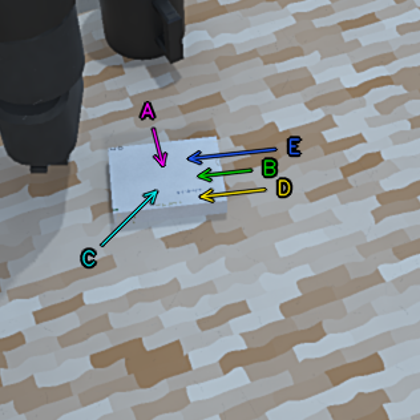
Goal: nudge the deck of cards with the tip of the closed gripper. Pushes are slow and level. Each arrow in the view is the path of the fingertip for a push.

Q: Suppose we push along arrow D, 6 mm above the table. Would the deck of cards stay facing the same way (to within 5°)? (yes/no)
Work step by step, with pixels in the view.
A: The push goes from (264, 189) to (201, 196).
In the view, it goes mostly left.
The center of mass is at (166, 180).
The push's line passes below the center of mass.
Pushing left, below the center of mass, turns it clockwise.
Answer: no
